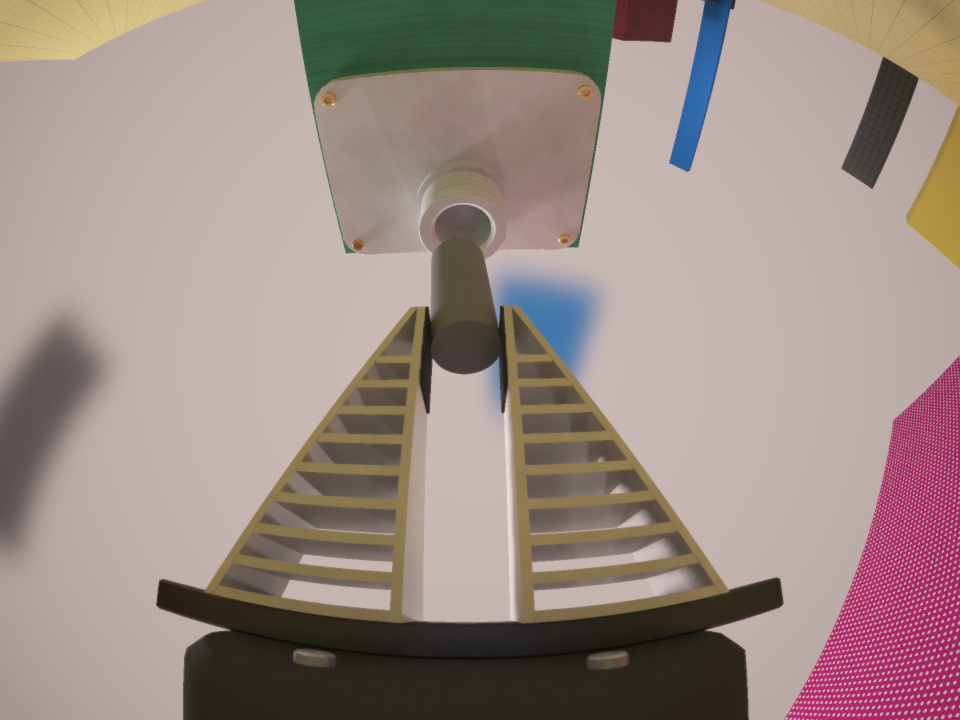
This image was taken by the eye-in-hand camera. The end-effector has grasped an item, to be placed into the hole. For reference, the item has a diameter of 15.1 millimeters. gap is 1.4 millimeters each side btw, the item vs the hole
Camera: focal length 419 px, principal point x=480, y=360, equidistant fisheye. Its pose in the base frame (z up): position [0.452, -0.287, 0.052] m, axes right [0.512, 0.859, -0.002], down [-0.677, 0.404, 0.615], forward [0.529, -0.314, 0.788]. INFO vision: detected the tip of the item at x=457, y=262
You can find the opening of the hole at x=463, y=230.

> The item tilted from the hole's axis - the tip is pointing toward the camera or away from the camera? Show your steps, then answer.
If it were straight, the item would be seen about 39° from end-on
It's seen about 29° from end-on
Its back end leans 39 - 29 = 10° toward the camera, so its tip points away from the camera
=> Away

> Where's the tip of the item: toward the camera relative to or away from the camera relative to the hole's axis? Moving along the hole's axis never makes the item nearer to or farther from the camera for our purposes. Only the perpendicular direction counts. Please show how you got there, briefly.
Tip at x=457, y=262, hole at x=463, y=230
Gap along the axis ≈ 16.9 mm
Pushed straight in, it lands at x=458, y=228
Its miss has a component of 2.2 px toward the camera
Scale that way ≈ 2.61 px/mm
Offset = 2.2 / 2.61 = 0.8 mm
=> Toward

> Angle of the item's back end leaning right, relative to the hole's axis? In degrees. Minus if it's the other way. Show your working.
Tip at x=457, y=262
30 mm back along its center line: x=464, y=327
If it were straight, that would be at x=457, y=343
The difference has a component of 7.0 px right
At about 4.39 px/mm, that's 7.0 / 4.39 = 1.6 mm
Its back end leans asin(1.6 / 30) = 3° that way, so its tip points left
=> 3

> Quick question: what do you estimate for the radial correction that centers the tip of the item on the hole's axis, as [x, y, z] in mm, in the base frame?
[0.8, 1.3, 0.9]

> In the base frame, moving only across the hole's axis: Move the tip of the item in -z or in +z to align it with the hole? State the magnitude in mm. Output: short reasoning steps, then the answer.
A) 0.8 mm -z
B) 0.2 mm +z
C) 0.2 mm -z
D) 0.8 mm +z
Move right ≈ 1.5 mm, along [0.54, 0.84, 0.03]
Move away from the camera ≈ 0.8 mm, along [-0.02, -0.03, 1.00]
z: 1.5 × 0.03 + 0.8 × 1.0 = 0.8 mm
=> D

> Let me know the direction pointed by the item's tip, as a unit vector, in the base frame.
[0.80, -0.58, 0.16]

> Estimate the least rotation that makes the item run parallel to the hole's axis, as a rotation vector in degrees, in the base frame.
[5, 8, 3]
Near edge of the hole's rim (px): x=463, y=206
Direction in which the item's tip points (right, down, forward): [-0.09, -0.68, 0.73]
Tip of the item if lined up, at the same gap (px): x=463, y=264
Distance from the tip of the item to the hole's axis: 1.7 mm
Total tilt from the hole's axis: 10 degrees
